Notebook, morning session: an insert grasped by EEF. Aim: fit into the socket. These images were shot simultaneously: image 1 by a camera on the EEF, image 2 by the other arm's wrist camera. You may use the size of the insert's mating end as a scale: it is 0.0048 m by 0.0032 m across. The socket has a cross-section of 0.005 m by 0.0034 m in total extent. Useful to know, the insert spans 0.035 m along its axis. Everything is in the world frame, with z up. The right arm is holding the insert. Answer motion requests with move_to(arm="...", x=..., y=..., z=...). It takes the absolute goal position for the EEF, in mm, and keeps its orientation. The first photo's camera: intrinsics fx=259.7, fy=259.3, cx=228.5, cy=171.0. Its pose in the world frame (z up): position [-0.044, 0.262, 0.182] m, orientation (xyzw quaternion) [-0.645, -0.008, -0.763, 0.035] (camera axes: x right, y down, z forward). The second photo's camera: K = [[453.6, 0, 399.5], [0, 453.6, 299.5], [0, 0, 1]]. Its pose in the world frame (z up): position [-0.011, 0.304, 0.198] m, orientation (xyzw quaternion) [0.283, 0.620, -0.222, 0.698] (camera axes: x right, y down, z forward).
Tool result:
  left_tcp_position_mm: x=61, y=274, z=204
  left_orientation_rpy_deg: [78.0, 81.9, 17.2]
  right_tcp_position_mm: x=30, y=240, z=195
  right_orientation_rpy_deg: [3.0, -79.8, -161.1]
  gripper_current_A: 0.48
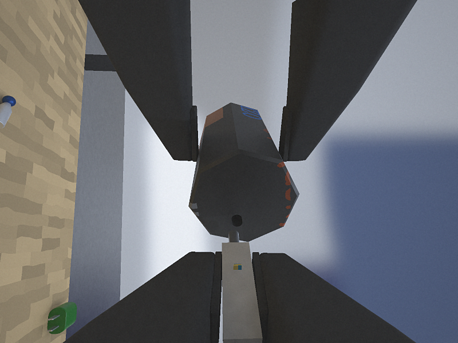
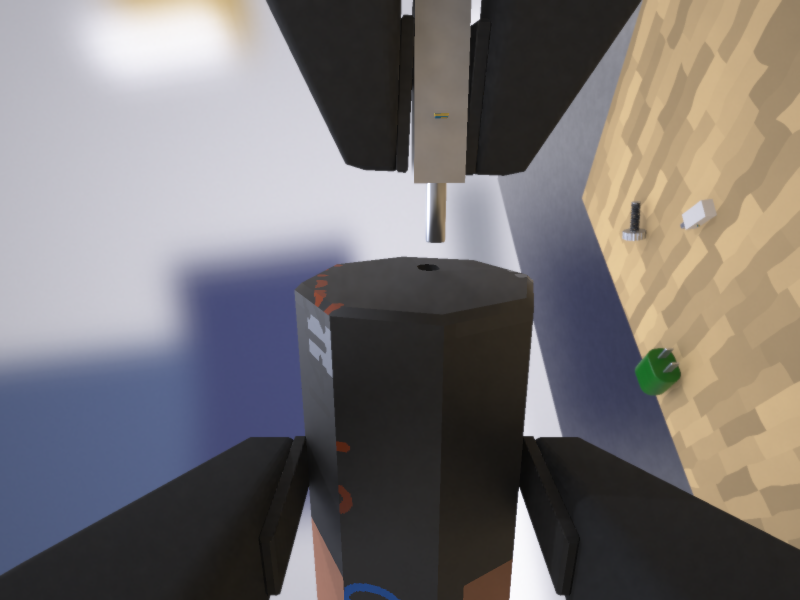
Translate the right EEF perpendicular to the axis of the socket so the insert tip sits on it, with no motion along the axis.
move_to(arm="right", x=28, y=242, z=196)
